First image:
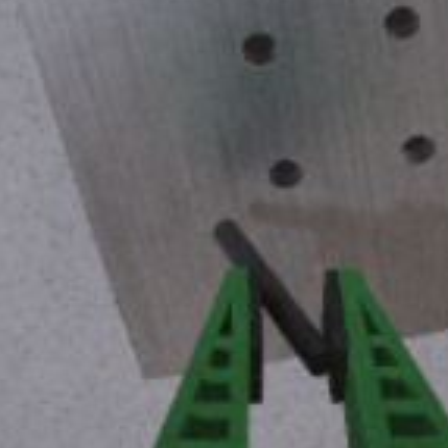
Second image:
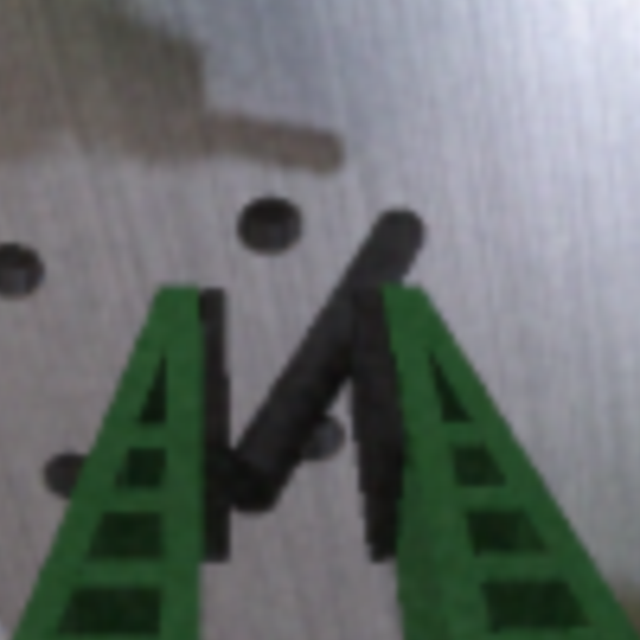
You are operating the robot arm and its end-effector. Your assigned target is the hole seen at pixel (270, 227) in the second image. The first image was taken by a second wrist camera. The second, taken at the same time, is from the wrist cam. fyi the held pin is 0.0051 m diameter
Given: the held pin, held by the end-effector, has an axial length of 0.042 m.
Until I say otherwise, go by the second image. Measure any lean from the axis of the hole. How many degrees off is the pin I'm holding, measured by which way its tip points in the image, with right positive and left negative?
22°

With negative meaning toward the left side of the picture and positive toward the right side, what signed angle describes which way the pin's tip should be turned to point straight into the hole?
-22°

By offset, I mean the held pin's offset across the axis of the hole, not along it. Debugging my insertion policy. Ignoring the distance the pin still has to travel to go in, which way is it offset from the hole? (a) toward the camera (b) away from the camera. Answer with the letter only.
a

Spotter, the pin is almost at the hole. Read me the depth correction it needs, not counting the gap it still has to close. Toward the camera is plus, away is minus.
-3.8 mm

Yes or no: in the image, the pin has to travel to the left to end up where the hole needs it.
Yes

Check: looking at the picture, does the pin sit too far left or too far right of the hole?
Too far right
